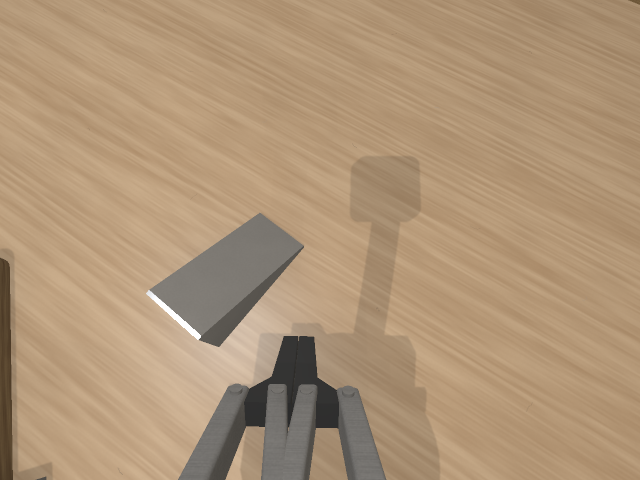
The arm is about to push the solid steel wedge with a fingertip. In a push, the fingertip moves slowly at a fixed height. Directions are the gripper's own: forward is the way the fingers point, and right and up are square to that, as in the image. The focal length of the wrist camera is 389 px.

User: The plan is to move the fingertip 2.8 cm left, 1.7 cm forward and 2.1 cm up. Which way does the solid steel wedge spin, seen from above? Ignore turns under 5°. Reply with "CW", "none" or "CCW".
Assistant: CCW
